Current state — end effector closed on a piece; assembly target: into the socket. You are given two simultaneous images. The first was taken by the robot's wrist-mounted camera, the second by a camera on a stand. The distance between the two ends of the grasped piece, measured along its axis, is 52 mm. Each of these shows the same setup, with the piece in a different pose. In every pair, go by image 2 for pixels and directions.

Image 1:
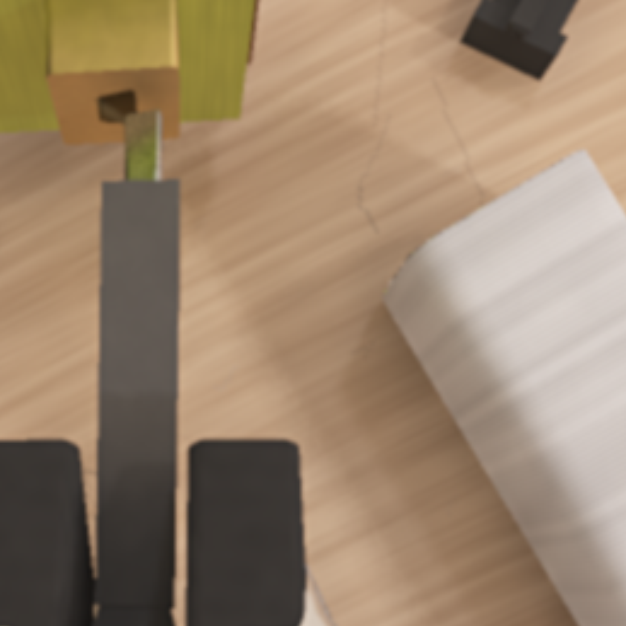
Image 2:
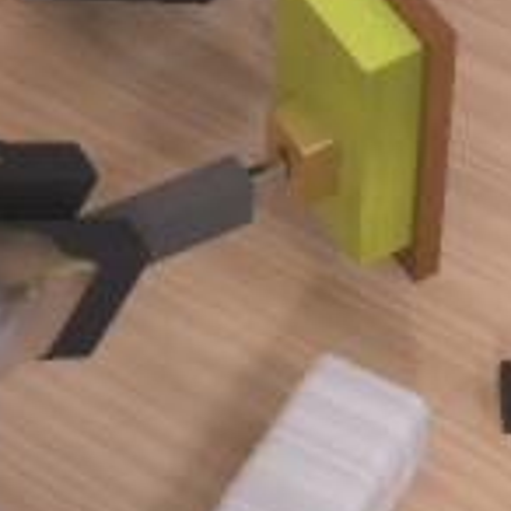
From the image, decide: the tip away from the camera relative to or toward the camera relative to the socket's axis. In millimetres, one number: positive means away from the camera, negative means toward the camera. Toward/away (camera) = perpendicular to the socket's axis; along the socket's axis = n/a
-1.8
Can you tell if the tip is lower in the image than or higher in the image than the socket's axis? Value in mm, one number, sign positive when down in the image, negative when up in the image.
1.3
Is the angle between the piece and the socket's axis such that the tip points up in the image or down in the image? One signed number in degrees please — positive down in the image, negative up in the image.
3
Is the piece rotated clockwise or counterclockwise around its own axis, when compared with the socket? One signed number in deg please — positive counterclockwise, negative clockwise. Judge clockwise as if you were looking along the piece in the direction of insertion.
0
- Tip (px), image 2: [281, 172]

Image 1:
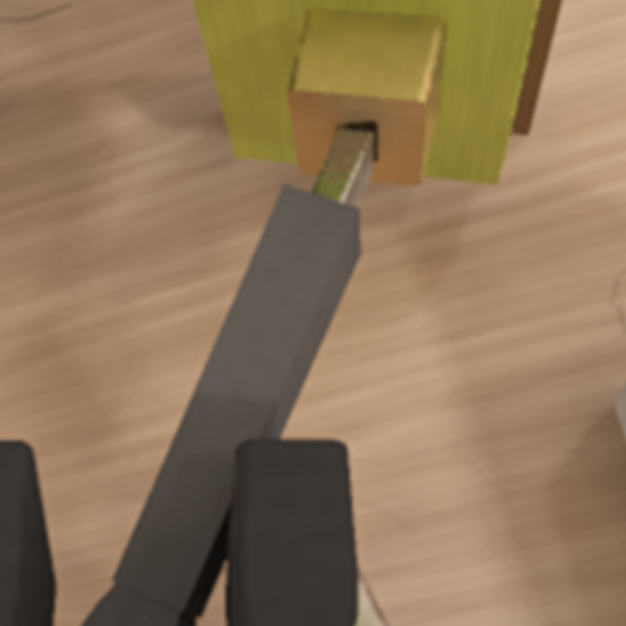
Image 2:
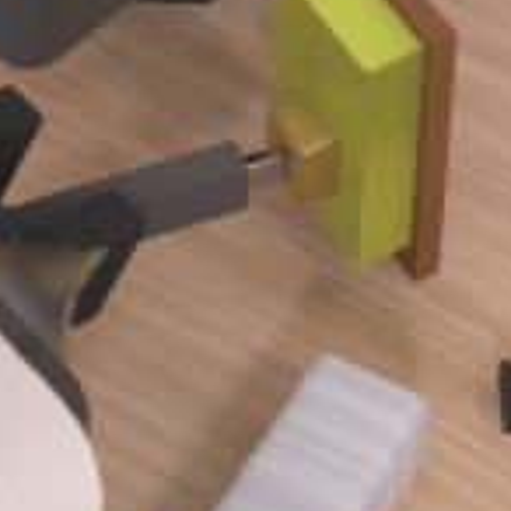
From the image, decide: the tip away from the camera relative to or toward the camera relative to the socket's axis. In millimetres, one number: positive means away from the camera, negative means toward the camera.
0.0
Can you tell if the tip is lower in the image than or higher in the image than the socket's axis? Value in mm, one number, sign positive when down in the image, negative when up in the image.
0.0
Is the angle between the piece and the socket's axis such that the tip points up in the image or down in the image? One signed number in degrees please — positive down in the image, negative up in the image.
8
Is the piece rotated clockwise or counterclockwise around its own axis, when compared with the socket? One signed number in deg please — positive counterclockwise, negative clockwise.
-1
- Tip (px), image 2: [282, 161]

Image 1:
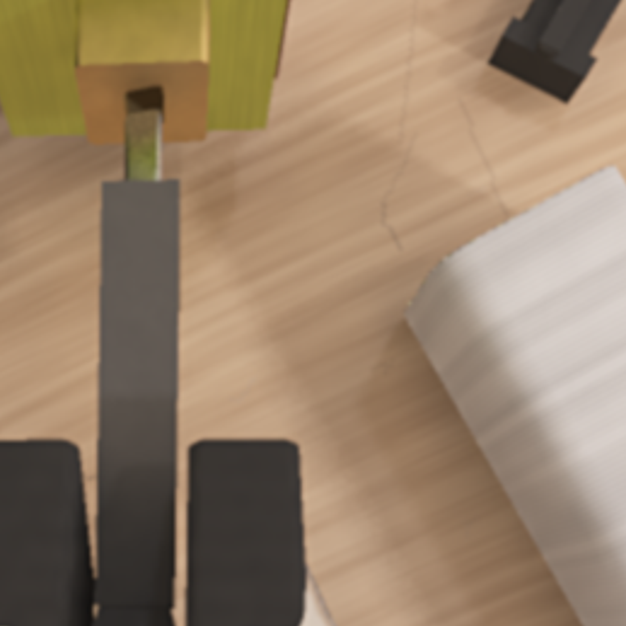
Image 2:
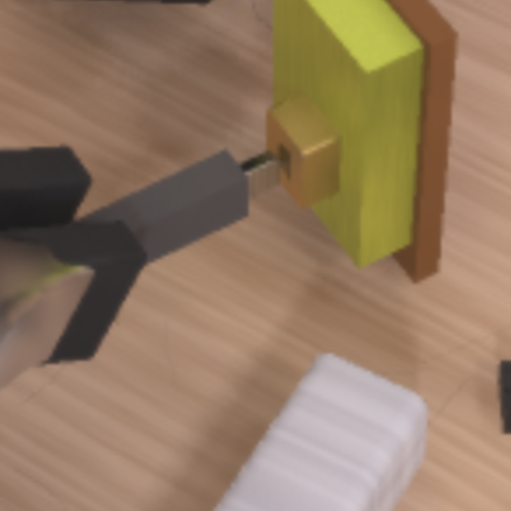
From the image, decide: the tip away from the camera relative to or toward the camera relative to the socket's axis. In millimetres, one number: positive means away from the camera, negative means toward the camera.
0.0
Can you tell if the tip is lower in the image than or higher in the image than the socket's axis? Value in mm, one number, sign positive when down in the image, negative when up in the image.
0.0
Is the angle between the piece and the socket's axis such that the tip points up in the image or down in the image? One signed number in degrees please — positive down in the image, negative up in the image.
0
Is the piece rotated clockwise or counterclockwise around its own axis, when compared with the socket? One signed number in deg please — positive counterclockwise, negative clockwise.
0
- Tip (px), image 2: [274, 164]

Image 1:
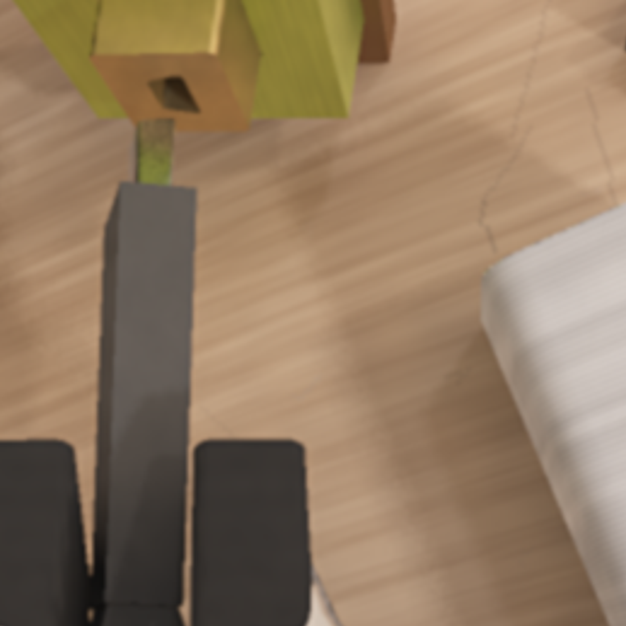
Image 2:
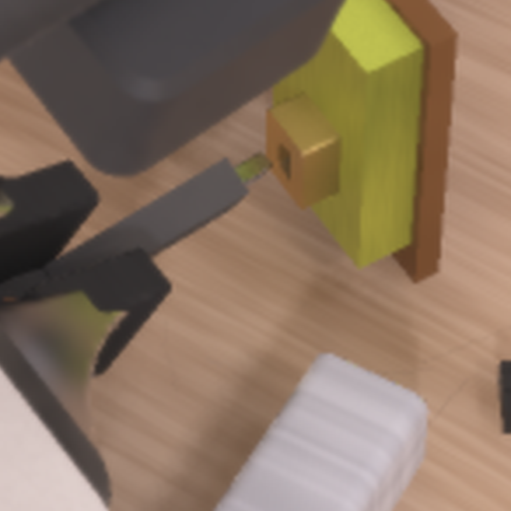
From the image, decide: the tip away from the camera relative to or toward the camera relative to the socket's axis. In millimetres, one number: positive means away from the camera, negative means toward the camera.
1.5
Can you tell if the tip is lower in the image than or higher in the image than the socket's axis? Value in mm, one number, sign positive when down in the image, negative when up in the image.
-0.9
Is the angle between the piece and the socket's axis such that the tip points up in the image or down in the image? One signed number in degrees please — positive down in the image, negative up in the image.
-5
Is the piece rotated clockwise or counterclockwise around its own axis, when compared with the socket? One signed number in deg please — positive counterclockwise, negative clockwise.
-26
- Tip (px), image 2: [262, 163]

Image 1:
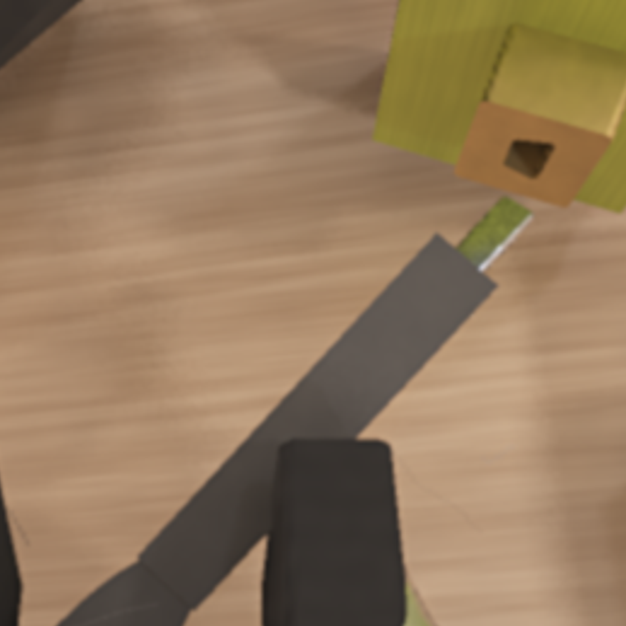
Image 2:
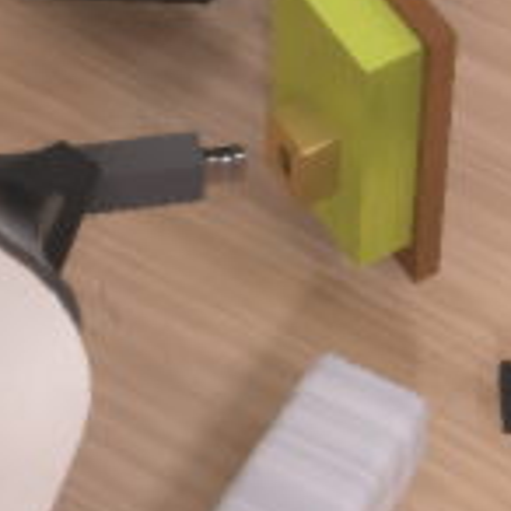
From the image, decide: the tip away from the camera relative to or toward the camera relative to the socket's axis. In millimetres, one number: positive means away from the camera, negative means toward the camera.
-3.8
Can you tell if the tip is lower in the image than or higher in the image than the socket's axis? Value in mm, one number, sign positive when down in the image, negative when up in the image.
-2.3
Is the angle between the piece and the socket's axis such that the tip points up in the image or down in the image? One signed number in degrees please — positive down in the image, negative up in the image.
18
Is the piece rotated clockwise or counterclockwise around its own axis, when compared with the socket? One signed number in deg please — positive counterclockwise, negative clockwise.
-4
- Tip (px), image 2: [244, 160]

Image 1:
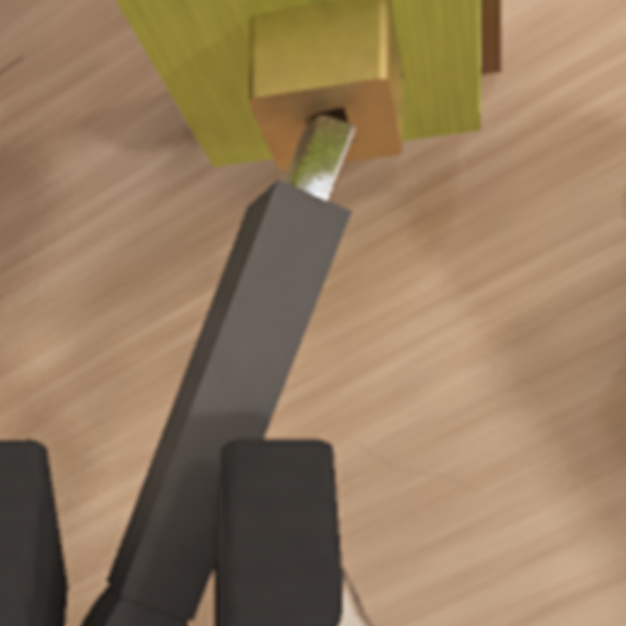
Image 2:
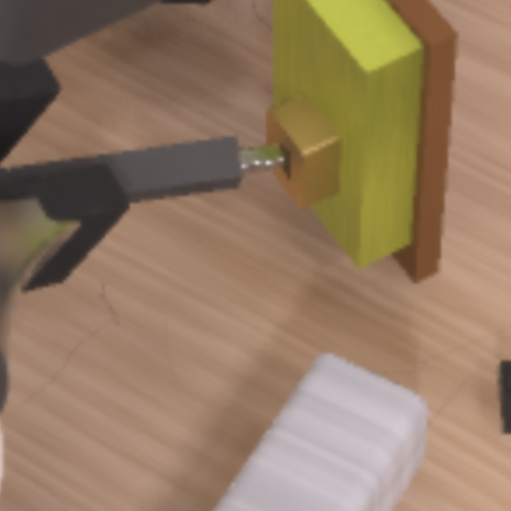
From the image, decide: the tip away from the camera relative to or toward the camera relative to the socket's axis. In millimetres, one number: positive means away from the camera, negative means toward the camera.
-1.4
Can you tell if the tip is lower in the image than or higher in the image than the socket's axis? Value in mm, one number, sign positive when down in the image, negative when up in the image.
-0.8
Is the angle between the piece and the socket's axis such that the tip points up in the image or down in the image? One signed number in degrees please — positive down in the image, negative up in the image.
17
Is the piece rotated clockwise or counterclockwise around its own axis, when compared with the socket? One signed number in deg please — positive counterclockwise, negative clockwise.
-28
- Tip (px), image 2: [280, 155]
